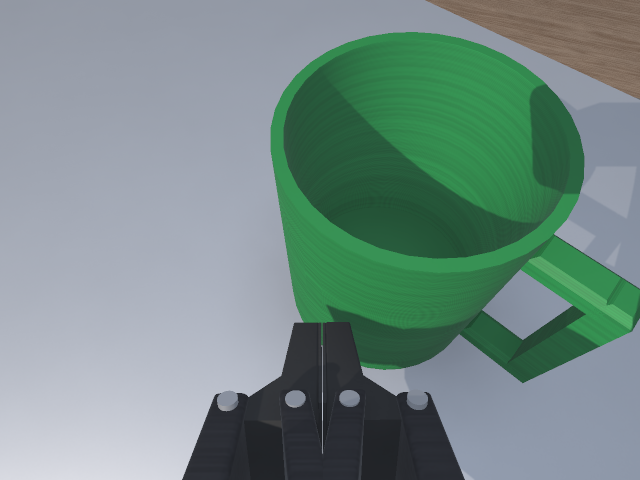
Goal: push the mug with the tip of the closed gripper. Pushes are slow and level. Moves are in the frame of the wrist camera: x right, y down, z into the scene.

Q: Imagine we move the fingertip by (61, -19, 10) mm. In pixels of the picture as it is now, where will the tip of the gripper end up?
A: (509, 284)

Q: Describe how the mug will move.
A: It slides, and turns counterclockwise by about 35° (seen from above).
